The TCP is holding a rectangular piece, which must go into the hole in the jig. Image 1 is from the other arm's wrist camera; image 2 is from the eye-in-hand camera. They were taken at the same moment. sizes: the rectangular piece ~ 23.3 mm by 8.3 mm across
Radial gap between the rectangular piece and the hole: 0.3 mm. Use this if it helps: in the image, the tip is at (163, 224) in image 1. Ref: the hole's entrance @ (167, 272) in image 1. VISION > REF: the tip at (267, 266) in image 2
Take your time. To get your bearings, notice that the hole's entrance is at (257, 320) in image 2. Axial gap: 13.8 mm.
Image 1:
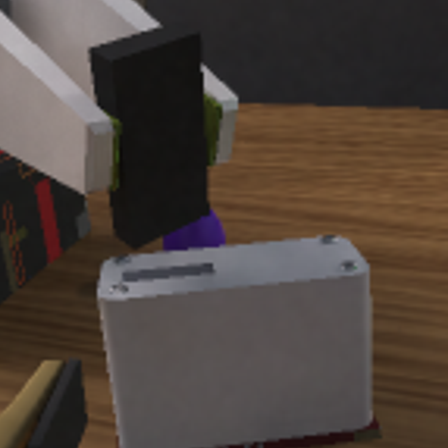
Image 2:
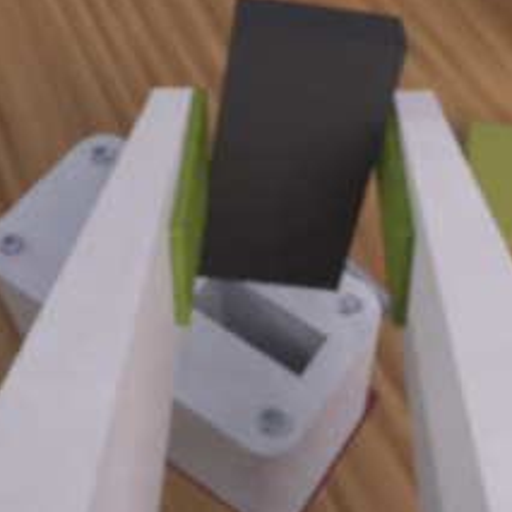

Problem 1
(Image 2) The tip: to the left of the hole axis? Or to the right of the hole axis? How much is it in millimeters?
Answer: right, 2 mm
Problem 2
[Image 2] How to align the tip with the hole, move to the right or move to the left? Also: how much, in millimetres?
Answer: left, 2 mm
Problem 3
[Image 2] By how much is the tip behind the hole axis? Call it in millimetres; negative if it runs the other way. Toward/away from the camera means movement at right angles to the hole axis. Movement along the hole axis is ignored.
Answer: 3
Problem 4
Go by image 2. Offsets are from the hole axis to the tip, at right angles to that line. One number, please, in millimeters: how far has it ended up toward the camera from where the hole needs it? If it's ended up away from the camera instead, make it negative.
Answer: -3 mm
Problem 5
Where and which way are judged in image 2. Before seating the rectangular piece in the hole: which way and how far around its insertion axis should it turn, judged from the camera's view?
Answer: clockwise 34°
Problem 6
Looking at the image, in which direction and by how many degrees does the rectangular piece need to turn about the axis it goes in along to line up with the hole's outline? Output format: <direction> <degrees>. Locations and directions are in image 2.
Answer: clockwise 34
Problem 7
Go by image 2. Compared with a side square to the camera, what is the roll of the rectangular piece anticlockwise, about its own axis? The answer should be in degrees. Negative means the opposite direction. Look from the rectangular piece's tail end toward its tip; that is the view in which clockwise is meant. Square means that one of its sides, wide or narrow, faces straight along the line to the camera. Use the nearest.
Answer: 9
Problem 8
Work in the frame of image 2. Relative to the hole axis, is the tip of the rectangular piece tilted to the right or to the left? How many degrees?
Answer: left, 11°
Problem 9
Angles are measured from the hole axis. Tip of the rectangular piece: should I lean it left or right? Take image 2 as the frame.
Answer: Right.
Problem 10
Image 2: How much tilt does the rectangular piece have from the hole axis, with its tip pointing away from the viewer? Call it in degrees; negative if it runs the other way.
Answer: -16
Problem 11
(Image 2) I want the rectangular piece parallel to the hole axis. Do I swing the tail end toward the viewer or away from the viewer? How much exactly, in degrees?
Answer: toward, 16°
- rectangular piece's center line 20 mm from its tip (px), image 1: (156, 153)
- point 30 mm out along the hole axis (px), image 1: (154, 157)
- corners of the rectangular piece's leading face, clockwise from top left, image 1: (114, 235), (189, 201), (209, 214), (134, 250)
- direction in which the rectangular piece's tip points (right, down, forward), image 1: [-0.01, 0.76, 0.65]
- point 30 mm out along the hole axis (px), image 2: (252, 231)
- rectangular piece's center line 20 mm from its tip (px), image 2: (287, 172)
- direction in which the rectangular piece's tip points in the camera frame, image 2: [-0.18, 0.81, 0.56]
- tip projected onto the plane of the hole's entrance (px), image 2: (268, 304)
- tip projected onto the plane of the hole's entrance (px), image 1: (168, 276)
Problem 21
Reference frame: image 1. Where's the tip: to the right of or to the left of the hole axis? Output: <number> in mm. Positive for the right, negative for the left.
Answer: 0
